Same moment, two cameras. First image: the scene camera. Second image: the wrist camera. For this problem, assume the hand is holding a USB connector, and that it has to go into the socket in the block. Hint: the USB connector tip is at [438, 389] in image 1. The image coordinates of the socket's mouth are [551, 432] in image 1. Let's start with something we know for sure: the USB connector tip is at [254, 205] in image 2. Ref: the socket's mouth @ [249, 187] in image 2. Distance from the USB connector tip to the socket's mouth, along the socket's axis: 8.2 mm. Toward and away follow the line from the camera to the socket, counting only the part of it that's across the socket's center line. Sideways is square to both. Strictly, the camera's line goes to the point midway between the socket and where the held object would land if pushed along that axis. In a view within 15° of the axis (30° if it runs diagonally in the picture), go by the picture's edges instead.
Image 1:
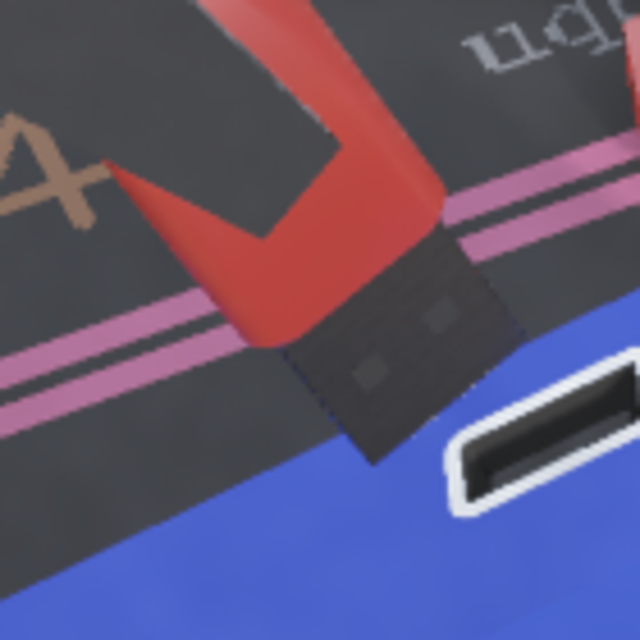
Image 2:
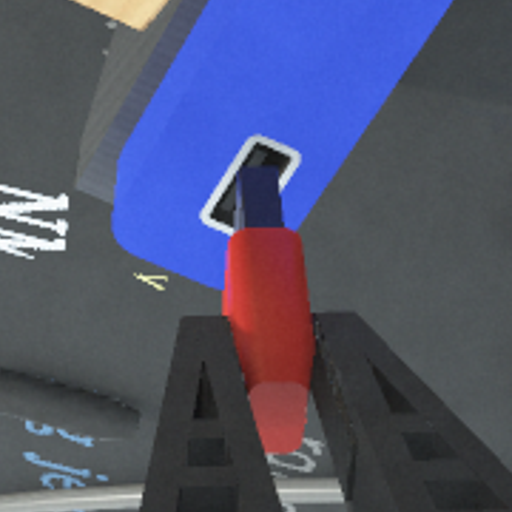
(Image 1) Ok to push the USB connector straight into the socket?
Not yet. Tilt the USB connector's back end 4° left and 4° closer to the camera, pivoting on its tip. Twist it 25° clockwise, as seen from its back end. Move the USB connector 3.3 mm right. Then slide it straight in.
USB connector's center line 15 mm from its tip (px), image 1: [313, 223]
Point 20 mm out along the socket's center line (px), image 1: [379, 242]
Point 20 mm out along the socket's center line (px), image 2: [248, 288]
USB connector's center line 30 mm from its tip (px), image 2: [272, 386]
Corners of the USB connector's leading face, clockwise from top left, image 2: [238, 165], [277, 164], [270, 244], [232, 244]
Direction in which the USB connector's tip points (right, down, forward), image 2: [0.03, -0.71, 0.70]
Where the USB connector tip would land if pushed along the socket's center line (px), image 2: [255, 165]
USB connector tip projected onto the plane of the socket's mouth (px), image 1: [508, 465]
